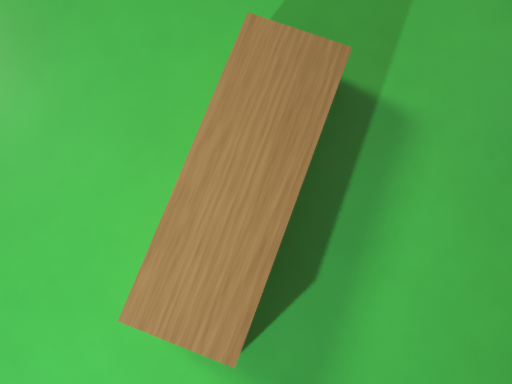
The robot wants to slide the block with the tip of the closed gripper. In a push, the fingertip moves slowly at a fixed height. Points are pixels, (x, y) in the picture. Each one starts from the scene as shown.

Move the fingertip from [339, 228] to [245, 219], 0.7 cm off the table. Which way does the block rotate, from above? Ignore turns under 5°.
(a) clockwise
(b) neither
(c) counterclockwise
a

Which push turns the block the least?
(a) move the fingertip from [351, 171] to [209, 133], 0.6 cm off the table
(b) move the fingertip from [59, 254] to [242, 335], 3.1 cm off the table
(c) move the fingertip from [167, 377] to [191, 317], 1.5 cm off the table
(c)
